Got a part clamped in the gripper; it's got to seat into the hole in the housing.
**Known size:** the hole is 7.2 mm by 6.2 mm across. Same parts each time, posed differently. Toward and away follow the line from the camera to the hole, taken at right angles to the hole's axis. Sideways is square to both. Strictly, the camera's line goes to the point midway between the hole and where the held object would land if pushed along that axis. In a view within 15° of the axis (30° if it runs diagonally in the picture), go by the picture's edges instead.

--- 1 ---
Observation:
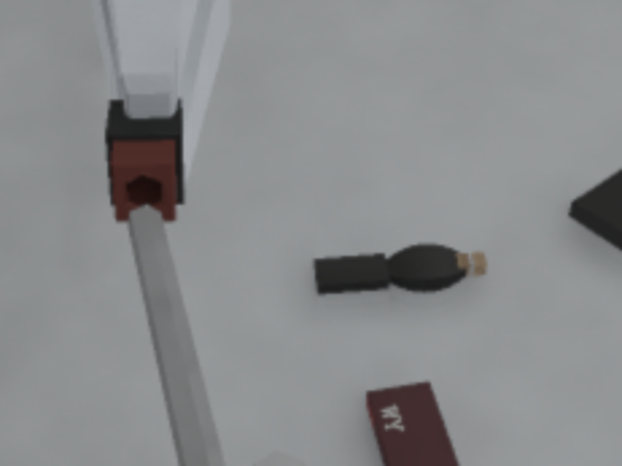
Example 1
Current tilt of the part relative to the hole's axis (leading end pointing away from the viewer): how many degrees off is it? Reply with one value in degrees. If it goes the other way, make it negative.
-7.8
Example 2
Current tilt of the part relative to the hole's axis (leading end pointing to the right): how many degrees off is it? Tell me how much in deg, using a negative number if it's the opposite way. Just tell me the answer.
-10.6
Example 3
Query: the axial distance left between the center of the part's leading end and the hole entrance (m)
0.0059

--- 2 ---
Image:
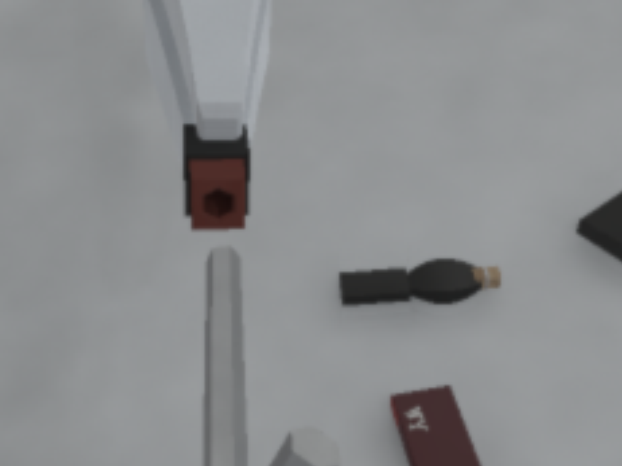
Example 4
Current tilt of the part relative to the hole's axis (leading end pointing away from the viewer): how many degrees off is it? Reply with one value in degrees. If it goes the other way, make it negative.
-0.5
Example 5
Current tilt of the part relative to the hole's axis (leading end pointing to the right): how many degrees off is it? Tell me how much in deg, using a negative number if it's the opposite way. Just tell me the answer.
+2.0
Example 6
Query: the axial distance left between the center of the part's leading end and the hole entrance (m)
0.0255

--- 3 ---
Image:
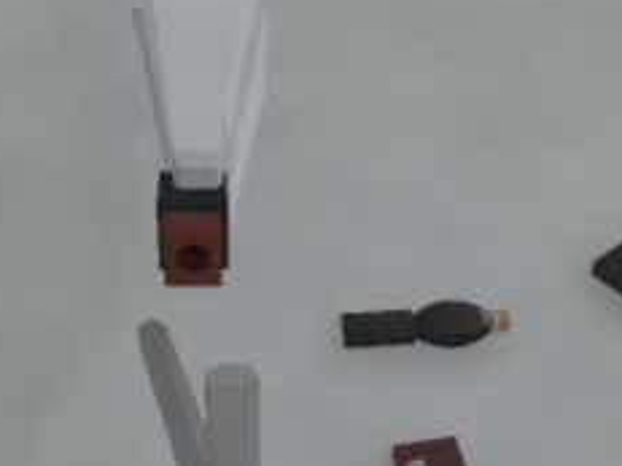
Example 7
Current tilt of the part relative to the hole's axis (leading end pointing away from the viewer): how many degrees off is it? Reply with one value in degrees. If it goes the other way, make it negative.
+13.4
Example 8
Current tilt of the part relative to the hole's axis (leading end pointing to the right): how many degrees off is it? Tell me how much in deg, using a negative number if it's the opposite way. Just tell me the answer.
-10.1
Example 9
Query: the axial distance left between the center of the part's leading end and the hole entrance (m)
0.0089

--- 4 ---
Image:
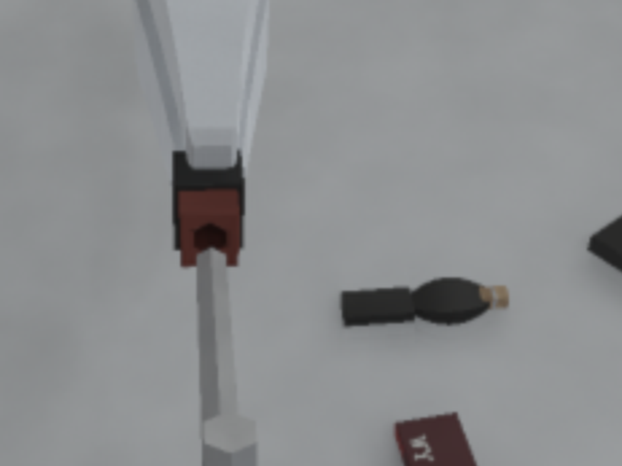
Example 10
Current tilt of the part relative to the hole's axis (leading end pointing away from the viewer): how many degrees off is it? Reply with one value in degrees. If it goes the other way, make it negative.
0.0
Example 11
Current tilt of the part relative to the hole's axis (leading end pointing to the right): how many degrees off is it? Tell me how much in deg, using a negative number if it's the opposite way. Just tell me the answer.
0.0
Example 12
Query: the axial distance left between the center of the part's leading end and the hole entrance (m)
0.0074

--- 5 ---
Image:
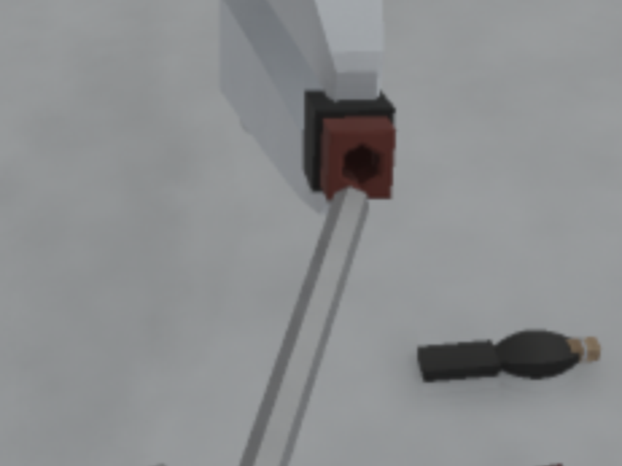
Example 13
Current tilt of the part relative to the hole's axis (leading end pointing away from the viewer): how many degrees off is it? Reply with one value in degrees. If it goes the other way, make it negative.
-12.2
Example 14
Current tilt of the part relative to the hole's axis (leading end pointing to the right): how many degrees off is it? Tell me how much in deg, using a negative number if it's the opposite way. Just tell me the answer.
+29.6
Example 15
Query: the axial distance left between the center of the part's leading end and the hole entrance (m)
0.0035

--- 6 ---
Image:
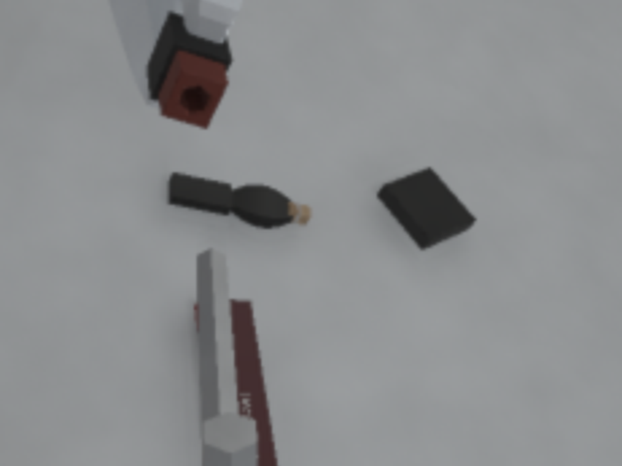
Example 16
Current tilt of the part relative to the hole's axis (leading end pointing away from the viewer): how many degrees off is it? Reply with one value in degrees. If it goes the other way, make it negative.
+9.5
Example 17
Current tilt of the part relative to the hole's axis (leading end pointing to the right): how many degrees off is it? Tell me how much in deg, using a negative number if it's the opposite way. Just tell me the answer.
+3.2
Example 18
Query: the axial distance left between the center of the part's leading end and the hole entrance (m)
0.0493

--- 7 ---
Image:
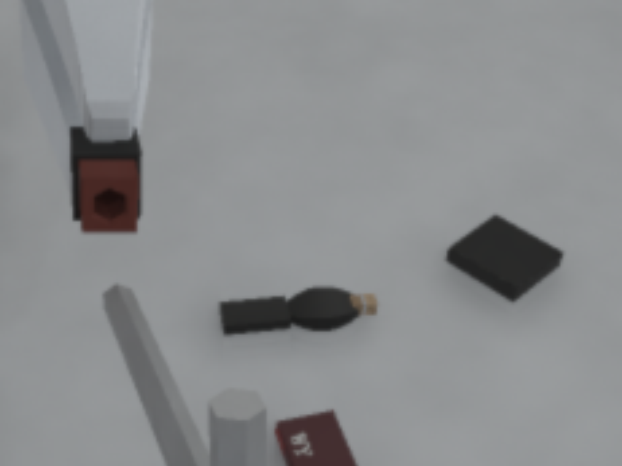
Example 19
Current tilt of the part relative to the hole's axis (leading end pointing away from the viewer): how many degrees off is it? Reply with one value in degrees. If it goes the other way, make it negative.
+2.5
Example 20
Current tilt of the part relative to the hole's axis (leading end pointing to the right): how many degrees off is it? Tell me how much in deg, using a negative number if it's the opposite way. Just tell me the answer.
-7.7
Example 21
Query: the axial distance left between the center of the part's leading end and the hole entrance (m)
0.0199

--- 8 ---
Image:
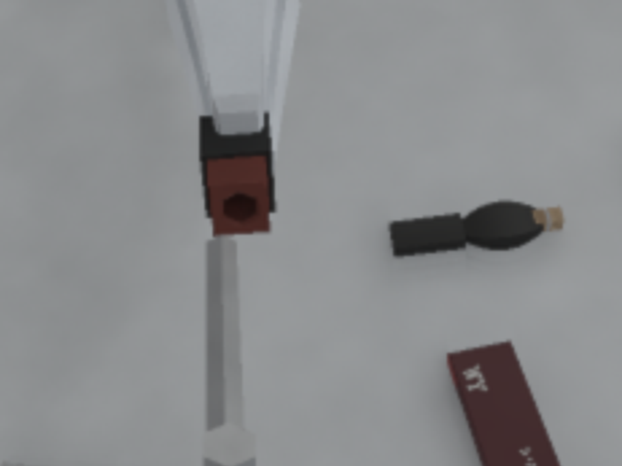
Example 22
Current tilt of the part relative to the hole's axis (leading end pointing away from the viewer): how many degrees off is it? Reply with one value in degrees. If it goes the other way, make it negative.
+2.5
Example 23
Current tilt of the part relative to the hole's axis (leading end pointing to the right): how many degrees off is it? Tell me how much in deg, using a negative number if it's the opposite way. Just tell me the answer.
+0.2
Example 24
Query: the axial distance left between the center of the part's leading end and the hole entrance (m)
0.0114
